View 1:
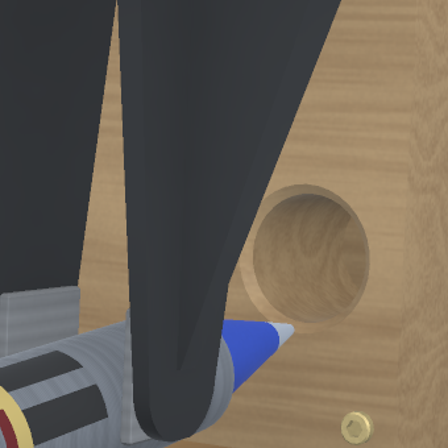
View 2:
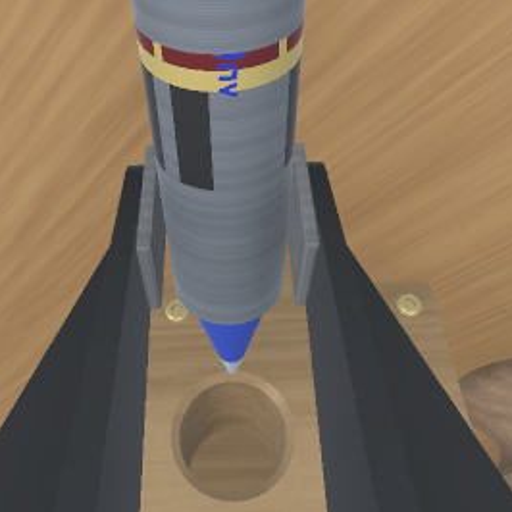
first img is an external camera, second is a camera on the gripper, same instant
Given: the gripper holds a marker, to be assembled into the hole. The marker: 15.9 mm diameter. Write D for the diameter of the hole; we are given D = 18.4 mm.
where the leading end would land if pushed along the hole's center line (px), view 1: (299, 327)
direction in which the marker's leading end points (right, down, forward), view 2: [0.02, 0.72, 0.69]
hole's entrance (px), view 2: (232, 431)

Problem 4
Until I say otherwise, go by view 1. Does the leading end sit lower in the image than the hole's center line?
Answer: yes

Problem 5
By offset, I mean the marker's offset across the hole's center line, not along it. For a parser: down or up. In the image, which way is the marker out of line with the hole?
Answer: down

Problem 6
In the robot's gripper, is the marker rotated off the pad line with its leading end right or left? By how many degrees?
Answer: 1.0° left
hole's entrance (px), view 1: (303, 258)
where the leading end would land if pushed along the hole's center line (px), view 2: (232, 375)
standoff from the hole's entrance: 0.3 cm
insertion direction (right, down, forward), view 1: [0.39, 0.00, 0.92]
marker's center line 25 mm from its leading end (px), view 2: (229, 286)
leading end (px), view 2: (232, 369)
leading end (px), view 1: (289, 329)
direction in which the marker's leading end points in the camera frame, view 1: [0.38, -0.09, 0.92]
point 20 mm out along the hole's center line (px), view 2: (233, 387)
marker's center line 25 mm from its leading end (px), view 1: (190, 366)

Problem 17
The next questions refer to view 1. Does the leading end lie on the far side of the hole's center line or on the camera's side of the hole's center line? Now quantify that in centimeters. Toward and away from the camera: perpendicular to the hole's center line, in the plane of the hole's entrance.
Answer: 0.2 cm to the far side

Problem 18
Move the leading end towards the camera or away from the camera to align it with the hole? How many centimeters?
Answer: 0.2 cm towards

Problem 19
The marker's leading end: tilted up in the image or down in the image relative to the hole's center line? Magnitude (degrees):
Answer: 5.2° up

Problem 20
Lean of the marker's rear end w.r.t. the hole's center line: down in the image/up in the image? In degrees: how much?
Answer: 5.2° down
